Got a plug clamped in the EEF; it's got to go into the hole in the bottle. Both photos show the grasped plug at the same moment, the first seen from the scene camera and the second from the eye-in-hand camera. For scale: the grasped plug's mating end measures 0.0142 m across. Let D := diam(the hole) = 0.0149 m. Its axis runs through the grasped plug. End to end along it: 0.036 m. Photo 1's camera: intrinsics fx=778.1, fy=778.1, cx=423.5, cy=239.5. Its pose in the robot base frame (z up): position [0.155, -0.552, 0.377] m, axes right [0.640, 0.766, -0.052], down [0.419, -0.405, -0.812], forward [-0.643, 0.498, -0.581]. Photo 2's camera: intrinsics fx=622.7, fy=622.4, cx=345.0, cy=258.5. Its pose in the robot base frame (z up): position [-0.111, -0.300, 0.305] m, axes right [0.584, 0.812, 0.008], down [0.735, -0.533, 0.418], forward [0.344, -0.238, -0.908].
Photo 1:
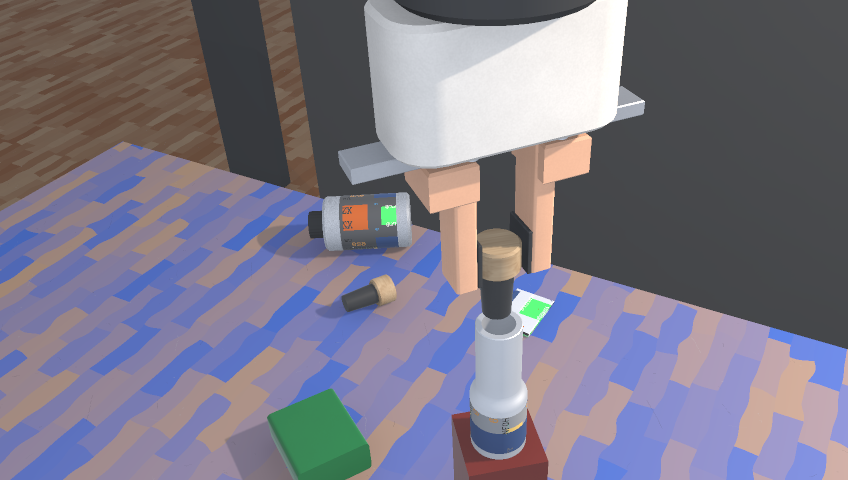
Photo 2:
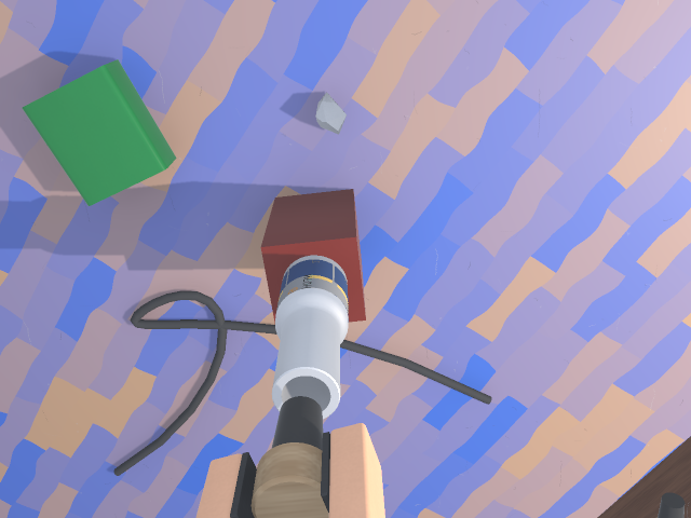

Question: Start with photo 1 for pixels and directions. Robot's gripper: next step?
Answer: Move the plug 1.0 mm to the right. Then guide it straight in.
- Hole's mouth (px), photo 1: [498, 323]
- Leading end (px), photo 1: [496, 310]
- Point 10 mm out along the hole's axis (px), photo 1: [498, 305]
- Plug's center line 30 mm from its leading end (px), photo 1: [496, 252]
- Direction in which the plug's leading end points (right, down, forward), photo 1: [0.05, 0.81, 0.58]
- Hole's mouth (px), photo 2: [306, 396]
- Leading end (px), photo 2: [301, 413]
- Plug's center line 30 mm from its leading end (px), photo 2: [294, 492]
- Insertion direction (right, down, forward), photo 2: [-0.01, -0.42, 0.91]
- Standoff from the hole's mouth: 7.8 mm
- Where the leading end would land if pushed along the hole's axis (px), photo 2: [302, 396]
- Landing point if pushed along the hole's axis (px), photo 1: [496, 323]
